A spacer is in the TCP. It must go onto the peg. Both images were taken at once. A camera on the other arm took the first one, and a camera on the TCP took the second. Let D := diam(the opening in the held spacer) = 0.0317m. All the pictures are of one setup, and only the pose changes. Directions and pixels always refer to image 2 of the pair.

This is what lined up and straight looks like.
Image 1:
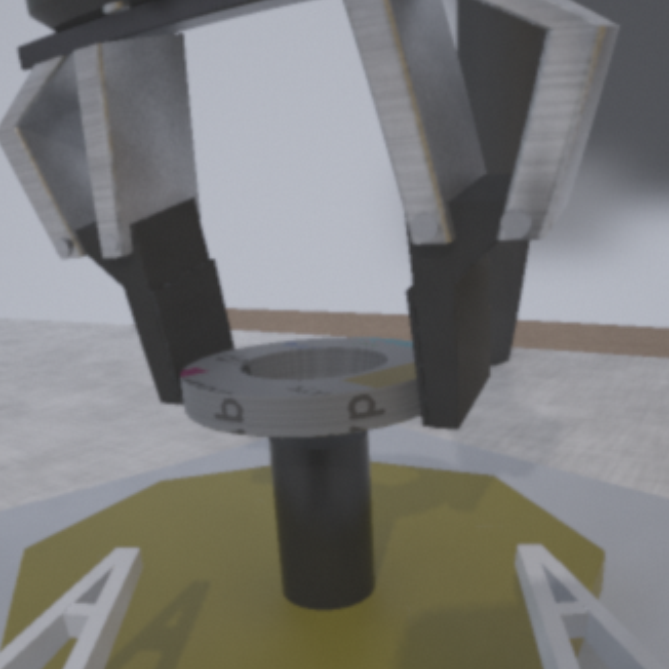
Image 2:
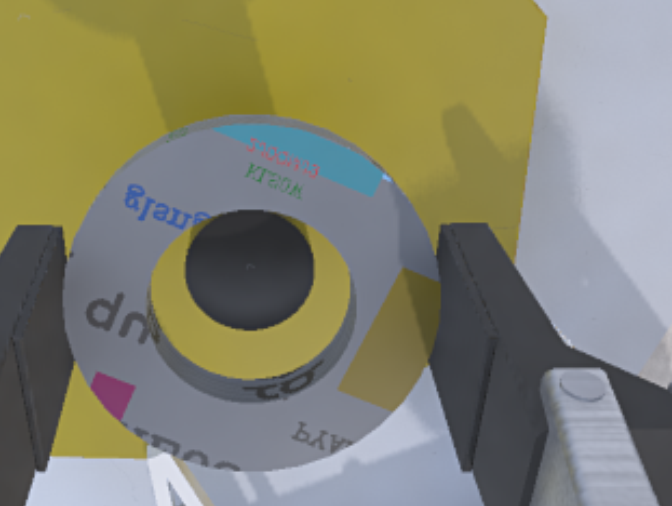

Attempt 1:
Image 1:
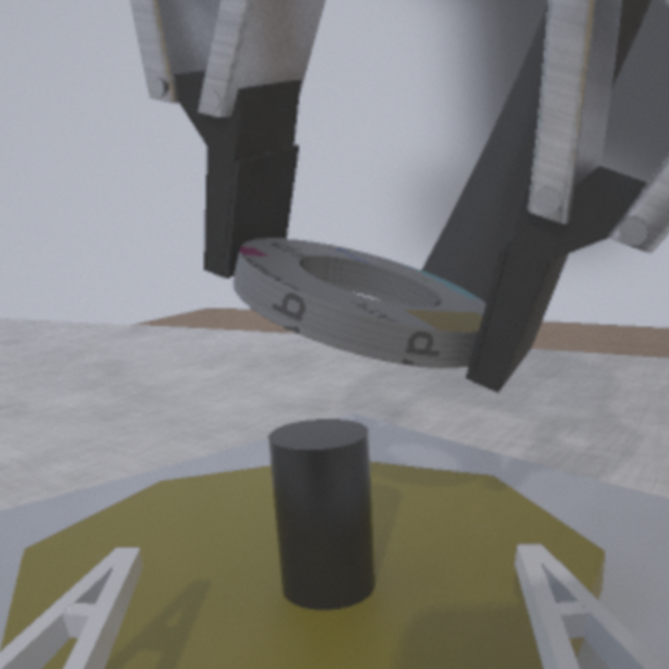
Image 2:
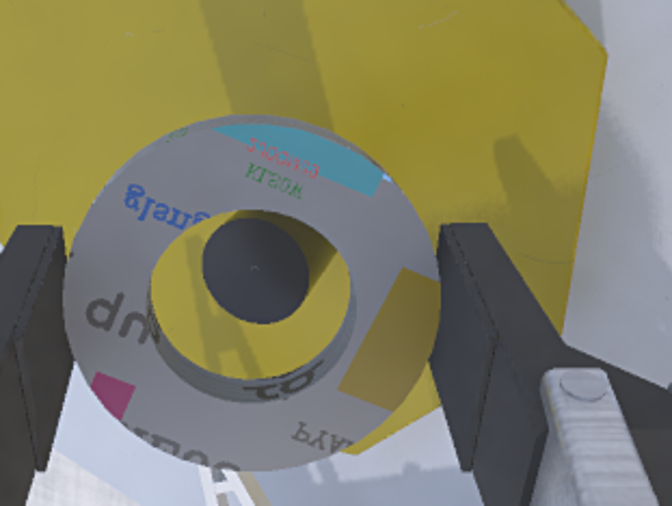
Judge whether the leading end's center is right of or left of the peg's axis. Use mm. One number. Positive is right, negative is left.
8
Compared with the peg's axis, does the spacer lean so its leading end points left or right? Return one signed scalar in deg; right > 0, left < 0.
-20

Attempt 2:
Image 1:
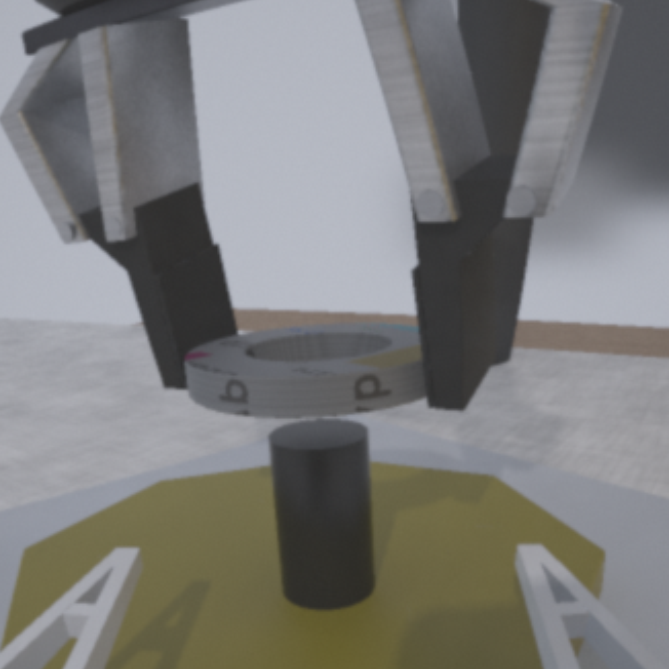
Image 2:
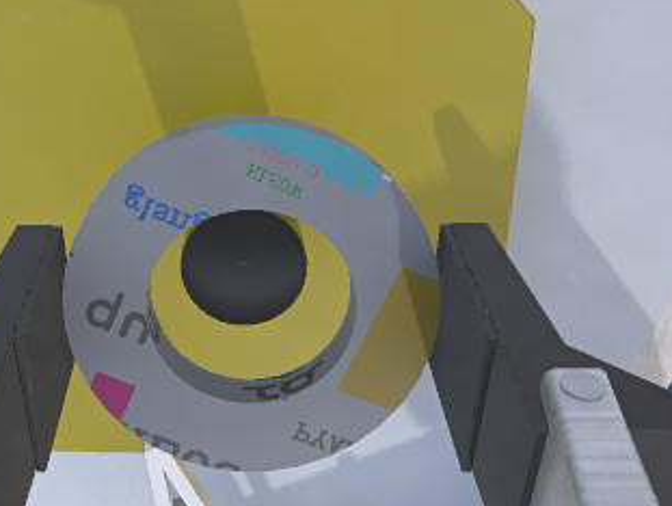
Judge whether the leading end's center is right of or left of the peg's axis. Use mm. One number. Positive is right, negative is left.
1
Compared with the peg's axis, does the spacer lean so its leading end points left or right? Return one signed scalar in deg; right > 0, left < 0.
0
